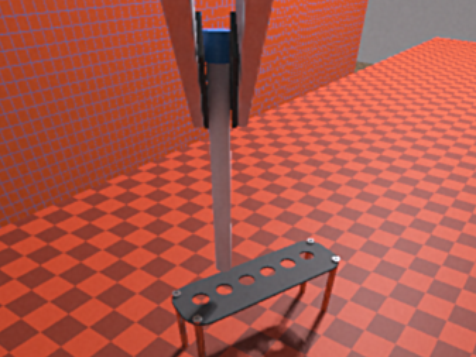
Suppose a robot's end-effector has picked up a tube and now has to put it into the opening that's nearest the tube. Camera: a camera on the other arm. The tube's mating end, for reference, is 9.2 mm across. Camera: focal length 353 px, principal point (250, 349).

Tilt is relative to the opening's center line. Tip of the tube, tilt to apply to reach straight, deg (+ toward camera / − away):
-3.3°

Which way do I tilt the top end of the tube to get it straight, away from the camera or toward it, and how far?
Toward the camera, 3.3 degrees
